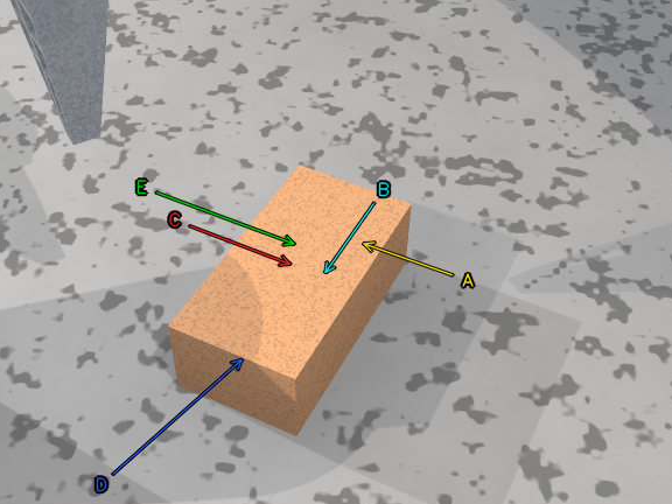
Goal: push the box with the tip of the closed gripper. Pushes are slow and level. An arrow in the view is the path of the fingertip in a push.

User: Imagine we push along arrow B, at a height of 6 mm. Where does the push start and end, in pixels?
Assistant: From [374, 203] to [325, 272]

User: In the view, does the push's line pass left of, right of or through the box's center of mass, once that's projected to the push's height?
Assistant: Through it

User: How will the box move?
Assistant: It slides along with almost no turn.
